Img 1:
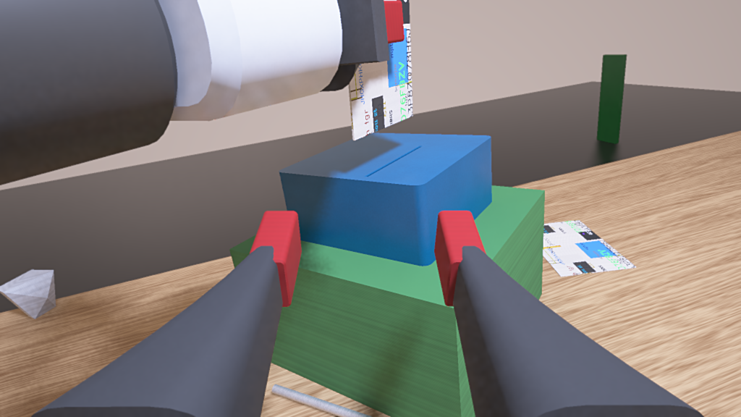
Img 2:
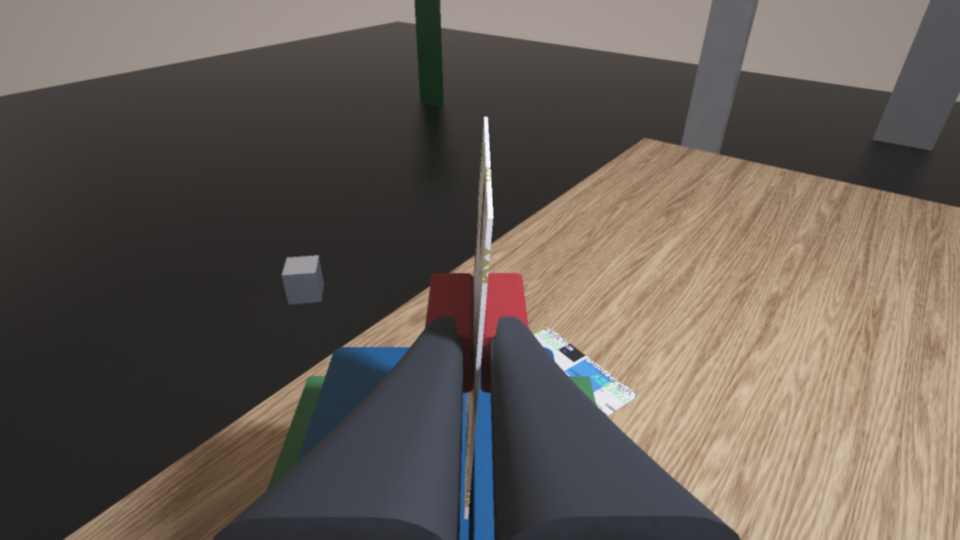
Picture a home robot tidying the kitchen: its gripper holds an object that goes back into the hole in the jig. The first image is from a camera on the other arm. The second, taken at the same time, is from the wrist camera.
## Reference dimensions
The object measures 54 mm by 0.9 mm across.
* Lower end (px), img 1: x=385, y=127
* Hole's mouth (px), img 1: x=395, y=159
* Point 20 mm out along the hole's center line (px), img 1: x=392, y=121
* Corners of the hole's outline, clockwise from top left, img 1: x=366, y=175, x=418, y=146, x=420, y=146, x=368, y=175
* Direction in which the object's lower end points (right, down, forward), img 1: [0.07, 0.92, 0.40]
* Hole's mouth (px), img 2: x=471, y=460
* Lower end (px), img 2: x=467, y=434
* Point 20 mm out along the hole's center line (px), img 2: x=471, y=417
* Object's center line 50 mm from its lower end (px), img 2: x=477, y=296
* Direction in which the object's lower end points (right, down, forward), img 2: [-0.06, 0.84, 0.54]
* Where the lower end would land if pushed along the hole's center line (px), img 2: x=468, y=473
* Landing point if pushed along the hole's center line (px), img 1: x=389, y=162
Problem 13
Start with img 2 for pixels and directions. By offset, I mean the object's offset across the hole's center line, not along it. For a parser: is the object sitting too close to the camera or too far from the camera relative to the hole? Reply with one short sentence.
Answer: It is too close to the camera.
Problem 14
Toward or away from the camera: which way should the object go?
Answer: Away from the camera
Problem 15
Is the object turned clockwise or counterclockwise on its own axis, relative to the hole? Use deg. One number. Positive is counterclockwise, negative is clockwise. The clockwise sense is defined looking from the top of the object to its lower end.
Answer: 0
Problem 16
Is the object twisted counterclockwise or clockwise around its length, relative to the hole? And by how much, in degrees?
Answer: 0 degrees
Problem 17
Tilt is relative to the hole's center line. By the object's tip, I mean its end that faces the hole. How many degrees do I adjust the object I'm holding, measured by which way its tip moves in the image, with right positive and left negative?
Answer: 3°
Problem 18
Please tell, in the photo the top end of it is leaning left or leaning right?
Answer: right
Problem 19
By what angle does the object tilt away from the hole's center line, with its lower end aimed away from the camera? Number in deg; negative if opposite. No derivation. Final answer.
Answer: 0
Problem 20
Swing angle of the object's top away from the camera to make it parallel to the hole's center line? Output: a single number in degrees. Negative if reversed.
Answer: 0
